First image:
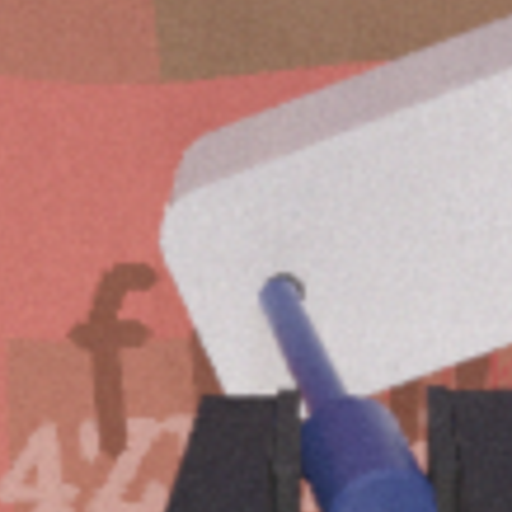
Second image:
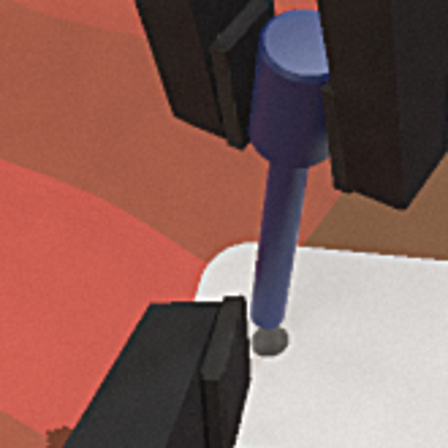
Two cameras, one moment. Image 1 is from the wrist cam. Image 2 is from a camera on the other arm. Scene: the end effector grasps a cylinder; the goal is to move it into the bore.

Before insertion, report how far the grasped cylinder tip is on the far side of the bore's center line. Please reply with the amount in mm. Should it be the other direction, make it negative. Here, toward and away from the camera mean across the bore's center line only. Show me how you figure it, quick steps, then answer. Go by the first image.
The first image: tip at (276, 295), bore at (284, 292)
The second image: tip at (266, 315), bore at (269, 341)
Let g be the gap along the axis, d the offset away from the first image's camera, and s the offset to the right in the first image
s ≈ -0.7 mm
In the first image it looks 0.4 mm out along the axis: 0.38 g + 0.92 d + 0.01 s = 0.4
In the second image it looks 2.8 mm out along the axis: 0.59 g - 0.54 d - 0.6 s = 2.8
Solving: g = 3.2 mm, d = -0.9 mm
So: -0.9
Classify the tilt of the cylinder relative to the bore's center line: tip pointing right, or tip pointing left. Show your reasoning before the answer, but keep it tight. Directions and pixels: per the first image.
Tip at (276, 295)
30 mm back along its center line: (335, 419)
If it were straight, that would be at (264, 429)
The difference has a component of 70.0 px right
At about 11.53 px/mm, that's 70.0 / 11.53 = 6.1 mm
Its tail end leans asin(6.1 / 30) = 12° that way, so its tip points left
So: left
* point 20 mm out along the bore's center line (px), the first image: (277, 373)
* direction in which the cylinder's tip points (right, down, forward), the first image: [-0.18, -0.24, 0.95]
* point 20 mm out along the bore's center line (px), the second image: (250, 231)
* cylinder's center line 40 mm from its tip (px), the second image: (298, 100)
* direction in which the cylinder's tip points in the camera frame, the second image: [-0.14, 0.66, 0.74]
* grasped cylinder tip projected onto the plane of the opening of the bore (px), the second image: (269, 332)
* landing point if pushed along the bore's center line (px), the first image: (277, 283)
